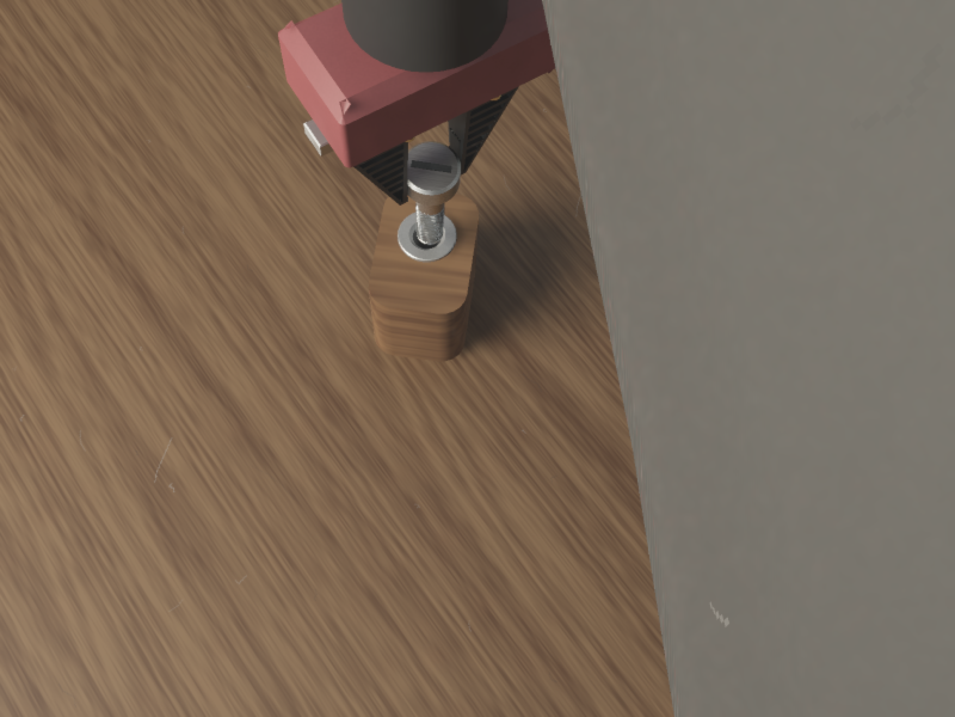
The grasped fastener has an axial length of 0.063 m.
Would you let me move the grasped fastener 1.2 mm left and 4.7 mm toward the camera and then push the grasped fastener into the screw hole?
Not yet. That move goes the wrong way. Tilt the grasped fastener's top 8.2° away from the camera, pivoting on its tip. Shift the grasped fastener 1.2 mm left and 4.7 mm away from the camera. Then slide it straight in.
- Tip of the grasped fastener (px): [429, 232]
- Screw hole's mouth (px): [427, 234]
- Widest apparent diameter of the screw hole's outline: 29 px
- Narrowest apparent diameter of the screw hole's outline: 25 px
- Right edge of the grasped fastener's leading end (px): [443, 232]
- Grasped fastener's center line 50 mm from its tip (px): [430, 181]
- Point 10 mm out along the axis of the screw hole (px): [426, 222]
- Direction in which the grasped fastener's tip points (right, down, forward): [-0.05, 0.29, 0.96]
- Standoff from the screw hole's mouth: 9.3 mm
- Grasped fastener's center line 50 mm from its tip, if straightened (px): [428, 165]
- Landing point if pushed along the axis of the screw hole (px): [430, 243]
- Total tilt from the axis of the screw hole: 8.2°
